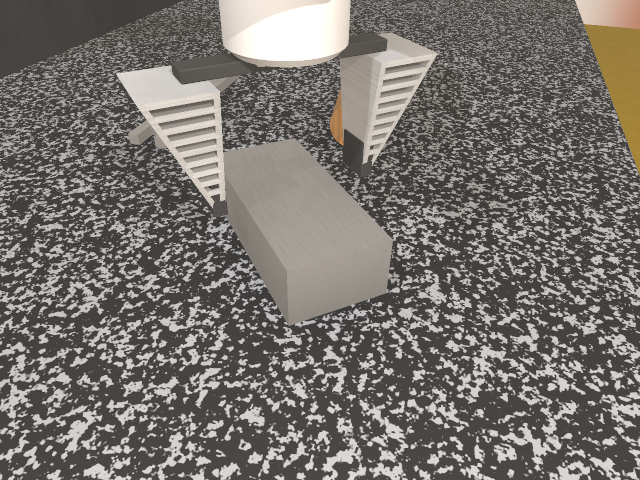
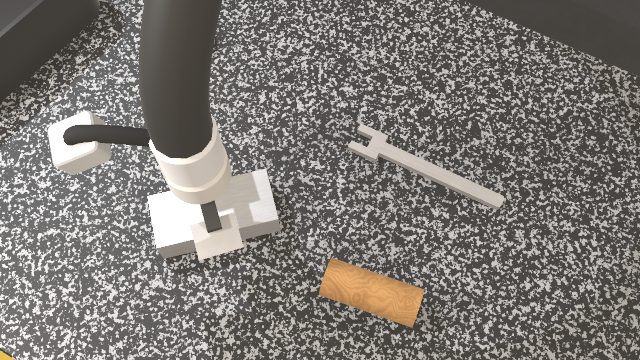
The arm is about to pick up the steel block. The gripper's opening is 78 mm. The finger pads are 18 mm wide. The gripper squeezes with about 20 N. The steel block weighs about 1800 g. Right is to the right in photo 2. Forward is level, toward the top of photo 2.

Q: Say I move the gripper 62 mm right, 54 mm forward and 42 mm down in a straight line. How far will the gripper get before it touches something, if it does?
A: About 25 mm
